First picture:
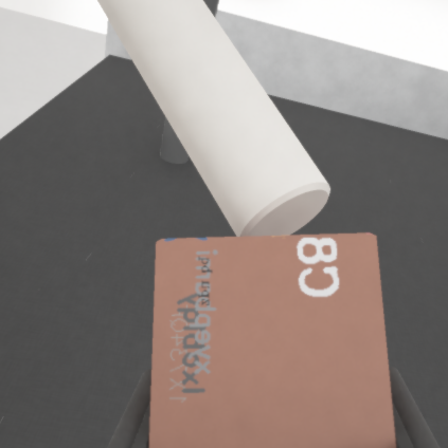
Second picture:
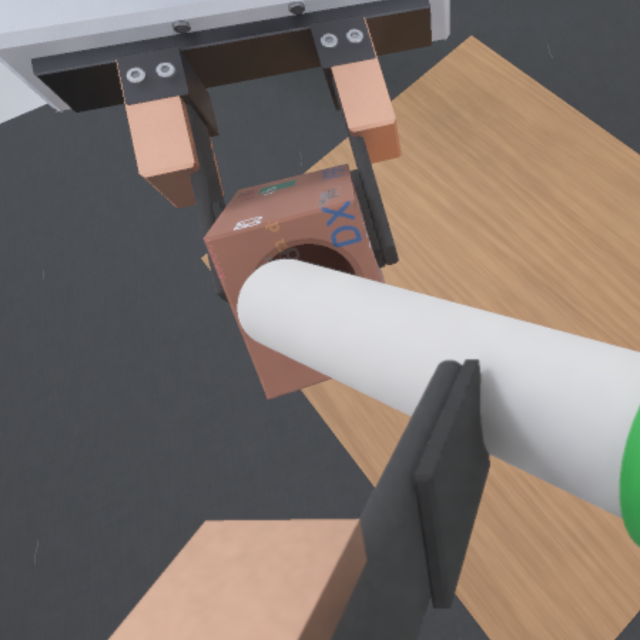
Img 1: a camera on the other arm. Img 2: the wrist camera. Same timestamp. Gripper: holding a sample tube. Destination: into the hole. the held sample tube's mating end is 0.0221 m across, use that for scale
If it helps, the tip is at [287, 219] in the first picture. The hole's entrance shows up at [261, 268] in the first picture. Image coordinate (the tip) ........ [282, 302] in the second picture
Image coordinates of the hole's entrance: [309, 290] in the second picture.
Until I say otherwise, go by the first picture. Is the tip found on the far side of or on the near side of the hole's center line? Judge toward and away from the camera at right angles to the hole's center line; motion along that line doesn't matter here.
Near side

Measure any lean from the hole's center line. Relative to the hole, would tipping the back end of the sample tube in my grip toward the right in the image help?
Yes

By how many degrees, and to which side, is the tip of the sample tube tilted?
28° to the right

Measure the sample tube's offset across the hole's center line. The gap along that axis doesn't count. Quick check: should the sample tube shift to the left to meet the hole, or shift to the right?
It should shift to the left.

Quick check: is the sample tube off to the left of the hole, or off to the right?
It's off to the right.

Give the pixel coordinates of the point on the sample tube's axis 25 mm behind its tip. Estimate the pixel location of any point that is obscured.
[231, 131]

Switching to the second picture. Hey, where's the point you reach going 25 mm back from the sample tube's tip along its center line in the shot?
[331, 320]

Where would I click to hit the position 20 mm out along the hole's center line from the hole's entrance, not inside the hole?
[307, 316]

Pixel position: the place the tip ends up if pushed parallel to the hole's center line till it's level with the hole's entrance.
[284, 290]

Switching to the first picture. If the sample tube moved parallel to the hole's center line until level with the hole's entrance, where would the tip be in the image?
[289, 264]

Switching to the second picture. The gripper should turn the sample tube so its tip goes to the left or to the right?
So the tip goes to the right.

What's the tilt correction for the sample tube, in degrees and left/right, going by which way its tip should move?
26° right
